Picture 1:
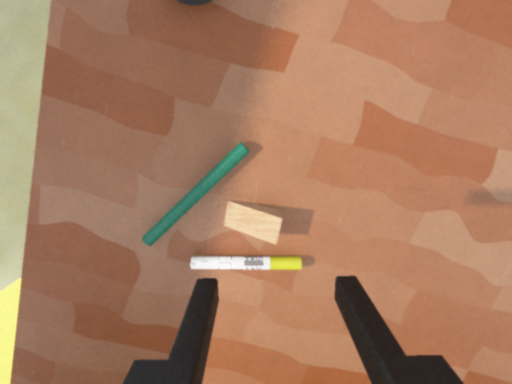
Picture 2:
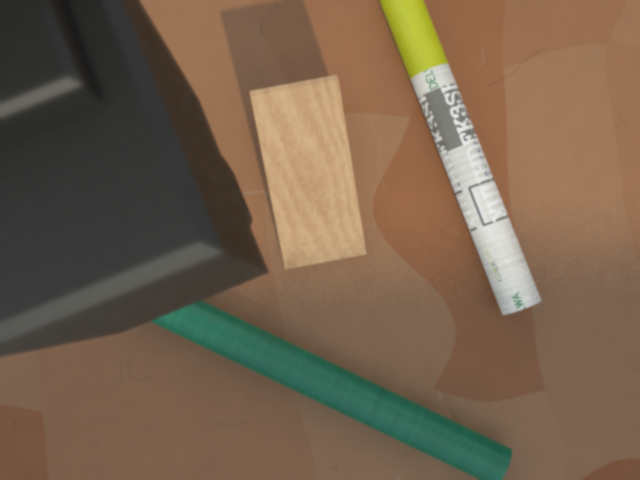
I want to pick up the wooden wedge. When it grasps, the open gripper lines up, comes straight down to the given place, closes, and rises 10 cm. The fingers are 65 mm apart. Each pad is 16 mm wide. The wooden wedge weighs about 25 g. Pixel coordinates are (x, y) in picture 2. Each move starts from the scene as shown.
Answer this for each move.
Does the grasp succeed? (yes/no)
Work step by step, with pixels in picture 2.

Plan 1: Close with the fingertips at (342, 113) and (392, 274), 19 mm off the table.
Way in: a finger hits the wooden wedge at (337, 75).
Answer: no

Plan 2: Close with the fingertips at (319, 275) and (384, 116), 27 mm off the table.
Way in: clear.
Between the pads: nothing. They close 5 mm short of it.
Answer: no

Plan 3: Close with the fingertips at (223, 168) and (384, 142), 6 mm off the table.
Way in: clear.
The fingers overlap it by 22 mm from their tips.
Width at the pads: 32 mm
Once gripped, the pads press on it head-on.
Weight: about 25 g
Center of mass: (306, 155), 1 mm horizontally from the middle of where it's gripped
The pads can hold that.
Answer: yes

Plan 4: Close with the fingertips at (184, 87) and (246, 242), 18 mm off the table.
Way in: clear.
Between the pads: nothing. They close 8 mm to the side of it.
Answer: no
